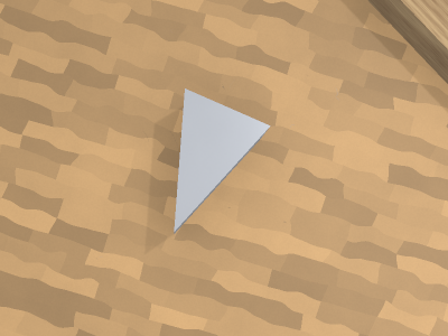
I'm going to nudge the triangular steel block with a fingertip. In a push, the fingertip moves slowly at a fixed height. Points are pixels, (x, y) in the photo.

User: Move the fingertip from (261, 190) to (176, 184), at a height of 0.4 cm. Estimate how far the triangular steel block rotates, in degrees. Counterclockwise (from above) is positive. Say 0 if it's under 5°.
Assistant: -40
